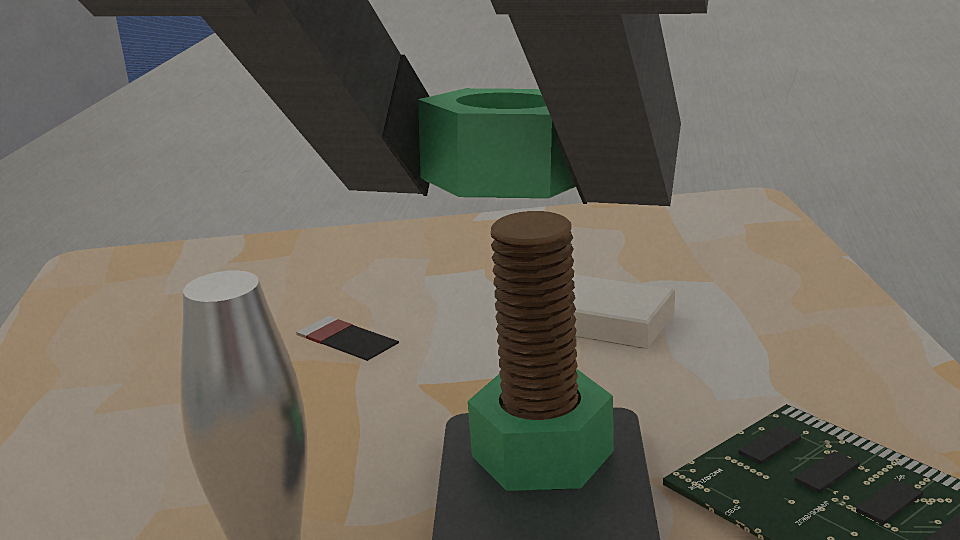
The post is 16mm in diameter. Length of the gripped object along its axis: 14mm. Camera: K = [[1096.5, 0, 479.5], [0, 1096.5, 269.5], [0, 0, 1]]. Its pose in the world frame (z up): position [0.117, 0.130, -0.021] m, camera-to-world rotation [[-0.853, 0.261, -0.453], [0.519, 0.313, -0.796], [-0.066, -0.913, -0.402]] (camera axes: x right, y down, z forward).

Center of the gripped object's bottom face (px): (505, 179)
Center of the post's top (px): (531, 224)
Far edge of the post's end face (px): (529, 211)
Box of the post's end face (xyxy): [493, 210, 569, 239]
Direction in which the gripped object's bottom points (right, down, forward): [-0.01, 0.95, 0.31]
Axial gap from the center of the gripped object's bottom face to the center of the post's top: 14.8 mm
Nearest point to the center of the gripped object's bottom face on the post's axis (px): (527, 149)
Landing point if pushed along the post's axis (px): (509, 259)
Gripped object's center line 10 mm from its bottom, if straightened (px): (501, 123)
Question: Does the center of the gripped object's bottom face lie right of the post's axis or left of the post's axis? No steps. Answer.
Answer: Left
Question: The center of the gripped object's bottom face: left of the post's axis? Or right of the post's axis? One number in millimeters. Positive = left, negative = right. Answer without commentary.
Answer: +4.2
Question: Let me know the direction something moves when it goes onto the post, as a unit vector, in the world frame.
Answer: [0.00, 0.00, -1.00]
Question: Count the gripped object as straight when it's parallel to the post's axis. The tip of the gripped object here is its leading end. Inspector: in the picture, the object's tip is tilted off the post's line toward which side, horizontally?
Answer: Left
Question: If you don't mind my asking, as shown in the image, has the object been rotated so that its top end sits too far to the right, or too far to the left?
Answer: Its top end sits 4° too far to the right.
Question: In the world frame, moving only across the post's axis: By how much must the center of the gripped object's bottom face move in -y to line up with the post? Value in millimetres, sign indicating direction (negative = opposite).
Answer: +11.3
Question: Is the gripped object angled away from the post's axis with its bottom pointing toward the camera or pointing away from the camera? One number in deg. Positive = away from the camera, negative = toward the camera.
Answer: -6
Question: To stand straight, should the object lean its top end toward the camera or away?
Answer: toward
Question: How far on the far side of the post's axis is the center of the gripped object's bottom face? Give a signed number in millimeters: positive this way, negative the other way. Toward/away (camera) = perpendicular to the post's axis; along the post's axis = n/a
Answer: -16.0
